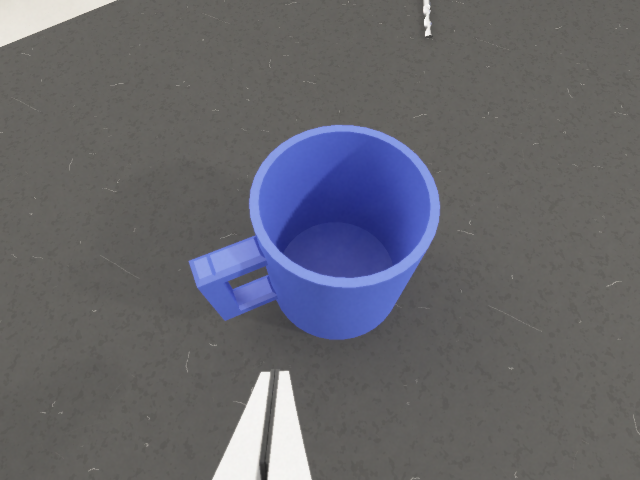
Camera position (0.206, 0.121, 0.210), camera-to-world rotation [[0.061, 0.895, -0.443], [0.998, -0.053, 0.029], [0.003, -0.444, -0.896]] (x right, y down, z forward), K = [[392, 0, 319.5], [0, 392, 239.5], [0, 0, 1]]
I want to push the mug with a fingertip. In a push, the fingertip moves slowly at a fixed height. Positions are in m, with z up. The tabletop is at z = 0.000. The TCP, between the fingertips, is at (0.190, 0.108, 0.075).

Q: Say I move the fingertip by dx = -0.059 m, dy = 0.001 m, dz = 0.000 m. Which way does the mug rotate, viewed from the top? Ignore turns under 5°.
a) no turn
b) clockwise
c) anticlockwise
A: b

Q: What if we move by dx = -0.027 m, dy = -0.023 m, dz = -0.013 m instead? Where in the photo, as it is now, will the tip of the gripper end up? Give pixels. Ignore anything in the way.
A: (219, 317)

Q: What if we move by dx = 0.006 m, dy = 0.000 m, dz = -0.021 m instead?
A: (282, 408)

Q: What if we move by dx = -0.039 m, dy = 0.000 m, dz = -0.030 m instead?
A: (282, 297)

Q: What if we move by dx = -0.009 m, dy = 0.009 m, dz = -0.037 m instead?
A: (305, 370)

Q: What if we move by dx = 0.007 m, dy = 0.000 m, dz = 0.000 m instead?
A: (276, 409)

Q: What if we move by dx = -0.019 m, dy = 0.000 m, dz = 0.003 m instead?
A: (275, 324)

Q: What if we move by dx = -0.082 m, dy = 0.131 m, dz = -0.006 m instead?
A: (573, 170)

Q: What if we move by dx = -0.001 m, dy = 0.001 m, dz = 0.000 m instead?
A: (279, 380)
